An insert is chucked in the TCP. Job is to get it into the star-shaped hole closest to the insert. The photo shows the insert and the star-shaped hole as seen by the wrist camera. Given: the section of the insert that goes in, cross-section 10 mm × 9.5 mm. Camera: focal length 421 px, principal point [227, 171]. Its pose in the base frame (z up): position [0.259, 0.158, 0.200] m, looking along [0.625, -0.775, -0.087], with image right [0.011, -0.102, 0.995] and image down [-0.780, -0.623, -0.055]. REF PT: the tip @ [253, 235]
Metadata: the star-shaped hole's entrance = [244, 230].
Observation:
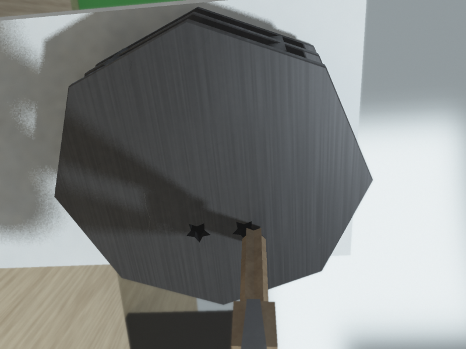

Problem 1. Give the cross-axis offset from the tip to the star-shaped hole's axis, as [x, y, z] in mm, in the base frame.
[1.0, 2.5, -3.7]
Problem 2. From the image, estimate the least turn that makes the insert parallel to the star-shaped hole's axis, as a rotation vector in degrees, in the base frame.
[0, 0, 0]
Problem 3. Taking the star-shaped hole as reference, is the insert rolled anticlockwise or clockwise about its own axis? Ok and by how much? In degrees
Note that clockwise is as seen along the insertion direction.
clockwise, 3.1°
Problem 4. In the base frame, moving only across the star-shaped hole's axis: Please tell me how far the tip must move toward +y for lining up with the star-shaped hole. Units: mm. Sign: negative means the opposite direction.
2.5
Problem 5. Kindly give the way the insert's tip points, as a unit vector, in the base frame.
[0.92, -0.39, 0.00]
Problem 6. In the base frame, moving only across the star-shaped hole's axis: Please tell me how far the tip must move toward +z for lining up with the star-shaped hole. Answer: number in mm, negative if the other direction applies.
-3.7
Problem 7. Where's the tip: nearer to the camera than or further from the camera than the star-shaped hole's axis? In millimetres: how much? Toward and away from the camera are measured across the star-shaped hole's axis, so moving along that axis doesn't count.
further, 2.4 mm
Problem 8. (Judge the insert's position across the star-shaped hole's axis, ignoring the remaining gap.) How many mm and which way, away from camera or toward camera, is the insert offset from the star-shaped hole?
2.4 mm away from the camera.
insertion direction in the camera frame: [0.05, -0.48, 0.88]
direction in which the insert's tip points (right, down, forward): [0.05, -0.48, 0.88]
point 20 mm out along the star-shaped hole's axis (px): [243, 262]
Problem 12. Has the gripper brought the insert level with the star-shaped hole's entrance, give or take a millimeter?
yes
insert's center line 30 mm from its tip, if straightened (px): [254, 286]
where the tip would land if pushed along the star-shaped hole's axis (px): [253, 235]
